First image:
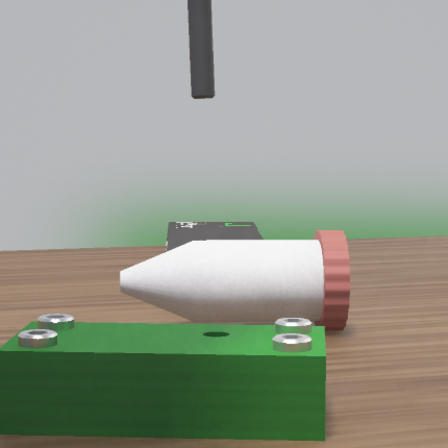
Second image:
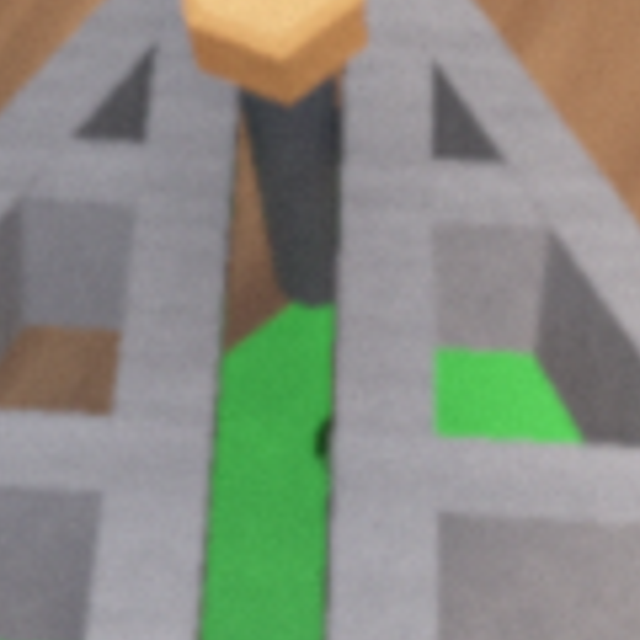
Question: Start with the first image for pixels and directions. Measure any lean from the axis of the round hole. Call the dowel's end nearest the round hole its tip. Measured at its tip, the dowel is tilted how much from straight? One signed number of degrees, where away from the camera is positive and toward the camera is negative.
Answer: -3°

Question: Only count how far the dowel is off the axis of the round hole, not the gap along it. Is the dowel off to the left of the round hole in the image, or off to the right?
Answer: It's off to the left.

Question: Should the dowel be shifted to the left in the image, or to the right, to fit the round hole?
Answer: It should be shifted to the right.

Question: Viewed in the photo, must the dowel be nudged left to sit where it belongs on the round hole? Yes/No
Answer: No

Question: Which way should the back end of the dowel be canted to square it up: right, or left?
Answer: It should be canted right.

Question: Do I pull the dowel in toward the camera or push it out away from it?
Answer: Pull it in toward the camera, 2.2 mm.
